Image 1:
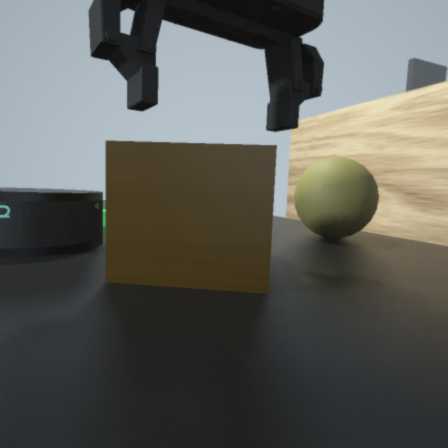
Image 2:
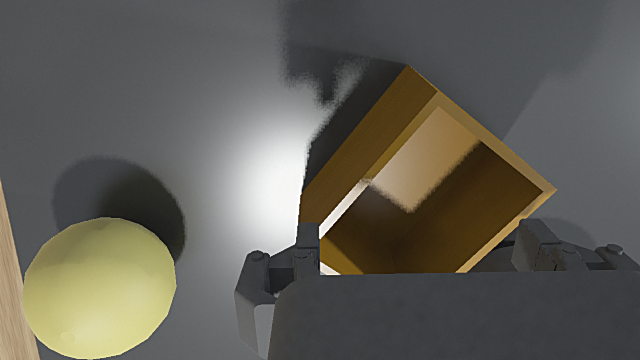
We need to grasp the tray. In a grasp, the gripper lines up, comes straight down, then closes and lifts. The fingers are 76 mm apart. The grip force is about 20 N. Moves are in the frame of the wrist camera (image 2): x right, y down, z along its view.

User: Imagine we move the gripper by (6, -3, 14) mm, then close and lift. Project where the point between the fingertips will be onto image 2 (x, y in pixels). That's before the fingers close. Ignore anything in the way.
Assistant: (424, 229)

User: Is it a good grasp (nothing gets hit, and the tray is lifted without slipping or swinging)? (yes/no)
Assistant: no

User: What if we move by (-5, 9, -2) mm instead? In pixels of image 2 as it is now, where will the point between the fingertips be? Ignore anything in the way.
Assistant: (404, 267)

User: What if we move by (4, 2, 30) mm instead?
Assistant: (410, 237)

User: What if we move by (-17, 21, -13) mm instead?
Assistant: (378, 306)

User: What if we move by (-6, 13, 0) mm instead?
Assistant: (402, 275)

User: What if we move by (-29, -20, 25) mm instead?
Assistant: (340, 189)

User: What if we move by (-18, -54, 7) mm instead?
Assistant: (369, 107)

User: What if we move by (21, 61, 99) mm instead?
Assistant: (414, 315)

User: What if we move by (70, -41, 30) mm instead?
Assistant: (553, 143)
